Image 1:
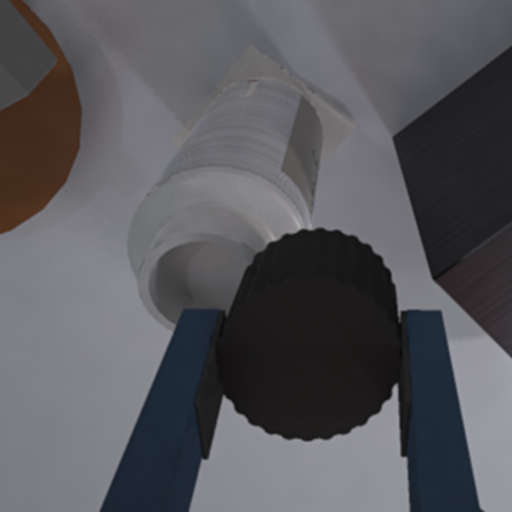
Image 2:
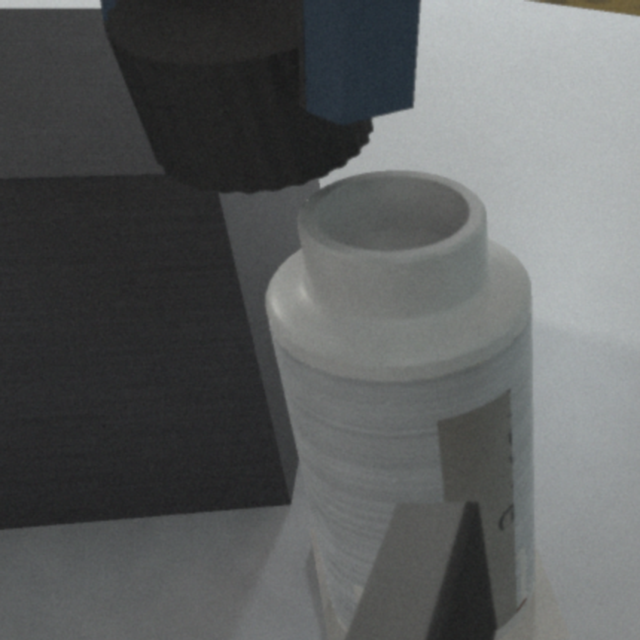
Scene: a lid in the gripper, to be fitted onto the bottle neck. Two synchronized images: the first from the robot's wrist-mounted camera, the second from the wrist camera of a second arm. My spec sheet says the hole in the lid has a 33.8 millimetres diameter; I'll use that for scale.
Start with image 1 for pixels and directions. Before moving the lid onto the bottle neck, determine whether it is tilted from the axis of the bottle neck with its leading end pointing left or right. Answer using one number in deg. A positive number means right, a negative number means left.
2
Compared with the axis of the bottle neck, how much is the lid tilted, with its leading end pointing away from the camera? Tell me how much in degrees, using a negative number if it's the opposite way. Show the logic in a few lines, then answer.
Leading end at (318, 301)
20 mm back along its center line: (310, 353)
If it were straight, that would be at (311, 362)
The difference has a component of 9.0 px toward the camera
At about 4.02 px/mm, that's 9.0 / 4.02 = 2.2 mm
Its rear end leans asin(2.2 / 20) = 6° that way, so its leading end points away from the camera
Answer: 6
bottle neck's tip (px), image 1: (203, 288)
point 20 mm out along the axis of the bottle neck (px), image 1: (181, 346)
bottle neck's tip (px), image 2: (393, 211)
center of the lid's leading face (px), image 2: (266, 133)
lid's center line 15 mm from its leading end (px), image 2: (242, 53)
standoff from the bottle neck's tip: 6.1 mm
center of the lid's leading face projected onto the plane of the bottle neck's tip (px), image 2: (272, 165)
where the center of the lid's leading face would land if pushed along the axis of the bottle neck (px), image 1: (319, 285)
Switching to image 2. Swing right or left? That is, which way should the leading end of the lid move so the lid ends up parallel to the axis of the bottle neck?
left
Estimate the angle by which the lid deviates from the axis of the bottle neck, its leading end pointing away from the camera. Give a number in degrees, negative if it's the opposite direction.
5
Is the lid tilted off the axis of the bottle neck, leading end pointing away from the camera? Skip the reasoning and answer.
yes
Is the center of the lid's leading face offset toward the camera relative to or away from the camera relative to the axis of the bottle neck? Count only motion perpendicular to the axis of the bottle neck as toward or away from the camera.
away
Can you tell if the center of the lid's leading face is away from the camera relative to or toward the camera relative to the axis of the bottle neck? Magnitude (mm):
20.4 mm away
